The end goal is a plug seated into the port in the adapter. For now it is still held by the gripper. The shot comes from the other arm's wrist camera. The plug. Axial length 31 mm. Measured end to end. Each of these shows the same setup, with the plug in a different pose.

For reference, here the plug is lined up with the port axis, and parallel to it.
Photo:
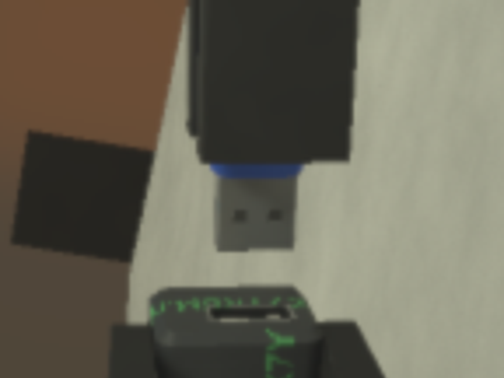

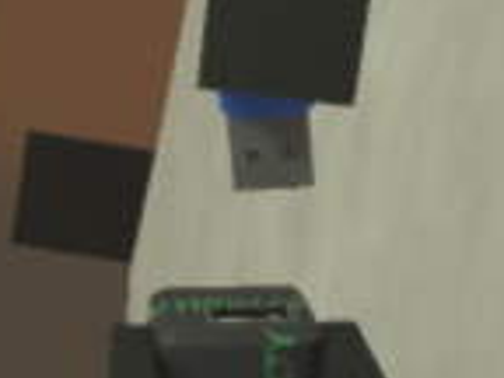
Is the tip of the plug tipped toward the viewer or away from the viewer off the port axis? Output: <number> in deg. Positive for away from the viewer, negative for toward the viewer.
7
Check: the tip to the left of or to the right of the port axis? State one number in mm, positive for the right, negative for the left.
2.7
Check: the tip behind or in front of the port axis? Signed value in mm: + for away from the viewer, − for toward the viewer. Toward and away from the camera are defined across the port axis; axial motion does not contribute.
-2.3
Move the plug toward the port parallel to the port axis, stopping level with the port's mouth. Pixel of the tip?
[267, 319]
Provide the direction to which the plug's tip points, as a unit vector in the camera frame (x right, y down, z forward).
[0.14, 0.94, 0.32]
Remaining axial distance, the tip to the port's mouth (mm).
22.0 mm

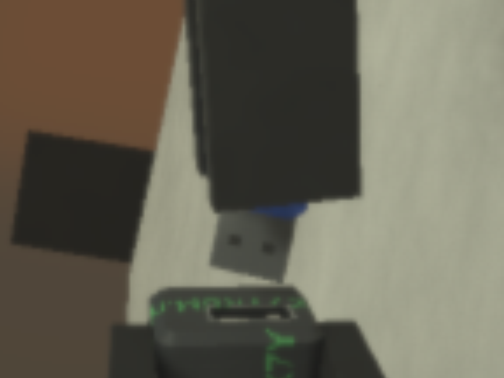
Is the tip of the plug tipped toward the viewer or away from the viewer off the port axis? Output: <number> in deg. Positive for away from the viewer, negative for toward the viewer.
9
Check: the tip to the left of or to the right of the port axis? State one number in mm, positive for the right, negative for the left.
-0.8
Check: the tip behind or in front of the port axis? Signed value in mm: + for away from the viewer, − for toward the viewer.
3.6
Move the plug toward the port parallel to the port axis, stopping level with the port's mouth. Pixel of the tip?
[246, 303]
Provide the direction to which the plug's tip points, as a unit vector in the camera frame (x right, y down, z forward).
[-0.12, 0.92, 0.38]
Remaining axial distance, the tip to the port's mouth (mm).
5.9 mm

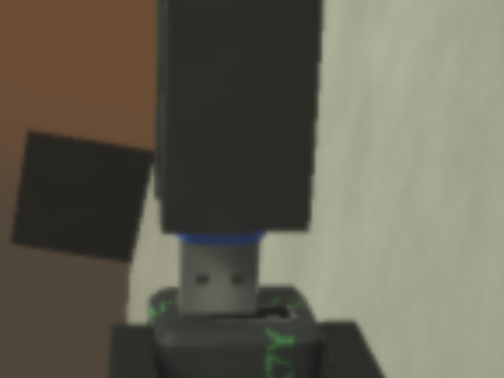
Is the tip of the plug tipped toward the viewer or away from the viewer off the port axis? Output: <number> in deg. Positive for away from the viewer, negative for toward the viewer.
0
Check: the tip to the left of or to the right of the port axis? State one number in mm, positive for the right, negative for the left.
-5.2
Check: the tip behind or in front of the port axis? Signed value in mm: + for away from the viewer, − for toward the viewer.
-0.7
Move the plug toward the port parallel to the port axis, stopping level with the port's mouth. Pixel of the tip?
[216, 313]
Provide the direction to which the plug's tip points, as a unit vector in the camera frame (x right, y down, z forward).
[-0.01, 0.97, 0.22]
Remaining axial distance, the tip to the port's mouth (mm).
0.9 mm

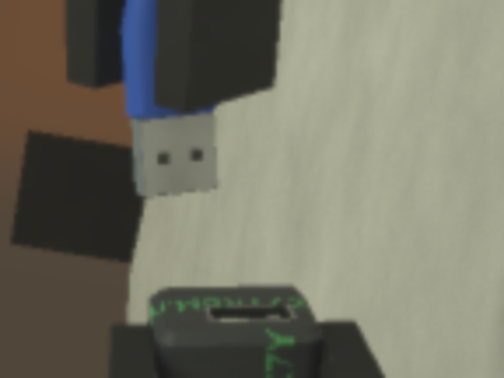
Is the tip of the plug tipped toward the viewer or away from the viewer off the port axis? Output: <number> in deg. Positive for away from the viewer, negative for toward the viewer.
-7
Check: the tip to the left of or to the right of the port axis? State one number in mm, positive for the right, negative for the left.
-11.9
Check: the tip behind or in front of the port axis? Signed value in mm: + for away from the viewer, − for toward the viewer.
3.5
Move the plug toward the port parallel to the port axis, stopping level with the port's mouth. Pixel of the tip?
[174, 301]
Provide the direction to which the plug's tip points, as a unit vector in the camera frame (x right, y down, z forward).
[0.07, 0.99, 0.09]
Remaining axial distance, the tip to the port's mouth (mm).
18.5 mm

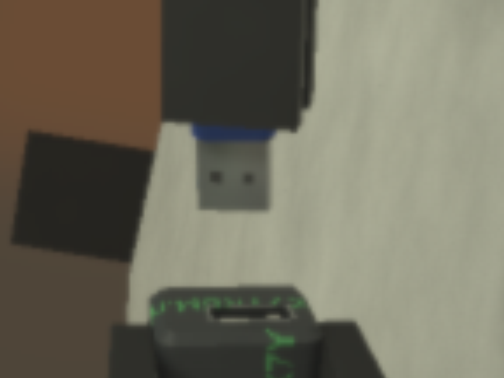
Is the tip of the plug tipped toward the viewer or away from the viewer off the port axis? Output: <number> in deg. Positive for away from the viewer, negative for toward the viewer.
-2
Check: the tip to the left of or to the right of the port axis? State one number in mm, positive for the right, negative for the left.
-3.1
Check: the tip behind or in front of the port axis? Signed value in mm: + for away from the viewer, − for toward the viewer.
14.6
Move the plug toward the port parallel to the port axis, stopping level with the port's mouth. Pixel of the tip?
[233, 276]
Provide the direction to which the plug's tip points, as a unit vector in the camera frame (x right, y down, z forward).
[0.05, 0.98, 0.17]
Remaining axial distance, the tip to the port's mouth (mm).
12.2 mm
